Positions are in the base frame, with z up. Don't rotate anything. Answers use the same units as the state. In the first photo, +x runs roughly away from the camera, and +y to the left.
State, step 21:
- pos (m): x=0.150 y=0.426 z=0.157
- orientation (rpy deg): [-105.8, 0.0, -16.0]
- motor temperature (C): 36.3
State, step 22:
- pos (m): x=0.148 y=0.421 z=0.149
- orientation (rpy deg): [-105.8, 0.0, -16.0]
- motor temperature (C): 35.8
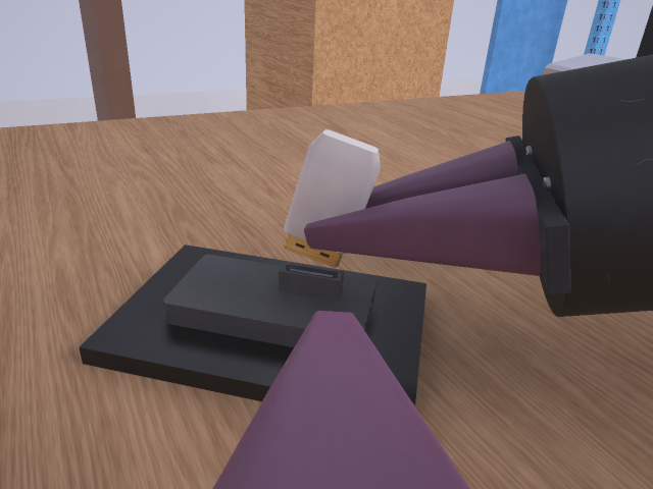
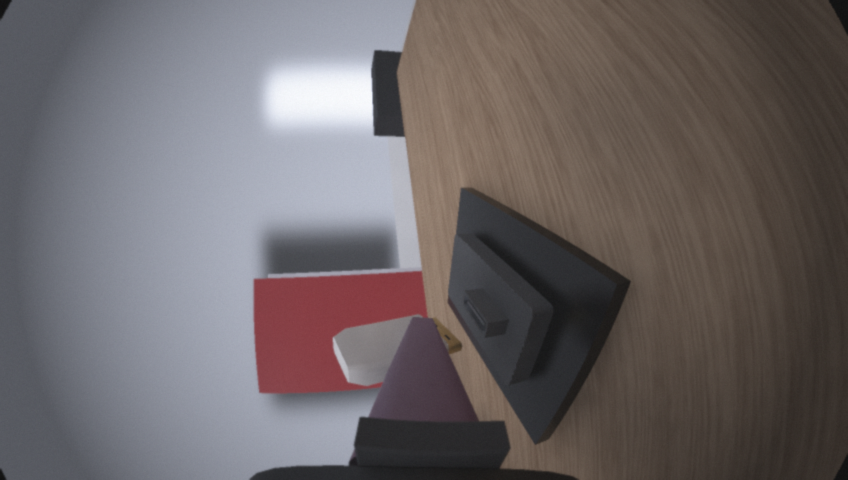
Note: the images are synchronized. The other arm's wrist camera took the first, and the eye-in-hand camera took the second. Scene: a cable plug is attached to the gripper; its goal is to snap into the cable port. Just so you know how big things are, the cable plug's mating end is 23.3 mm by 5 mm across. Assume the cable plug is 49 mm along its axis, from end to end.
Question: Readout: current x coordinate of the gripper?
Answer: 0.148 m
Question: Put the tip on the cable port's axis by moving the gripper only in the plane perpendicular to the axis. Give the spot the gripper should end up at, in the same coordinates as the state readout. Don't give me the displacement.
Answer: x=0.157 y=0.420 z=0.149
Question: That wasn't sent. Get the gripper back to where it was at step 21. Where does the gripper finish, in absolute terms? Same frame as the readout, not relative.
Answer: x=0.150 y=0.426 z=0.157
